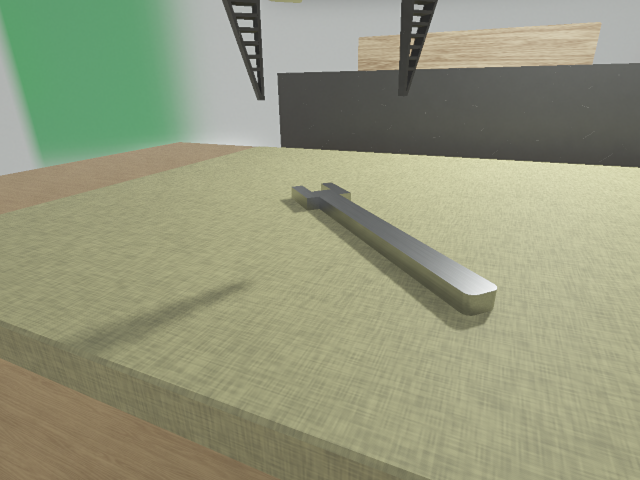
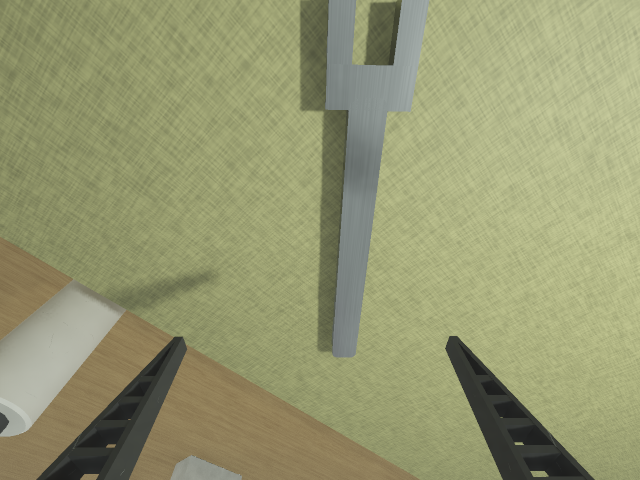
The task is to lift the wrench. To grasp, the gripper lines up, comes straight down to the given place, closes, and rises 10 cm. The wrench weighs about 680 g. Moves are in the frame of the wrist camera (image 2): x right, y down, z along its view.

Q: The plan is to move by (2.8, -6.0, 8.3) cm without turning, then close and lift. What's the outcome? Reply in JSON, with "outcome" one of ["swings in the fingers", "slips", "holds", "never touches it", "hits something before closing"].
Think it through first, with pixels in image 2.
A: Open fingertips: (281, 214) and (434, 215)
Their height above the table: 0.7 cm
Way in: clear.
The fingers overlap it by 0.6 cm from their tips.
Width at the pads: 2.1 cm
Once gripped, the pads press on it head-on.
Weight: about 680 g
Center of mass: (356, 216), 0.1 cm horizontally from the middle of where it's gripped
The pads can hold that.
Answer: {"outcome": "holds"}

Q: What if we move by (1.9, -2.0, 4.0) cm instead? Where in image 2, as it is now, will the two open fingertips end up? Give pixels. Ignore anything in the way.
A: (254, 280) and (449, 281)

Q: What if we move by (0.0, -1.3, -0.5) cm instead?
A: (178, 315) and (453, 315)

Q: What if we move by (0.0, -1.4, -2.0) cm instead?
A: (157, 323) and (472, 322)

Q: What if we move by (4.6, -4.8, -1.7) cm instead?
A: (291, 224) and (595, 225)
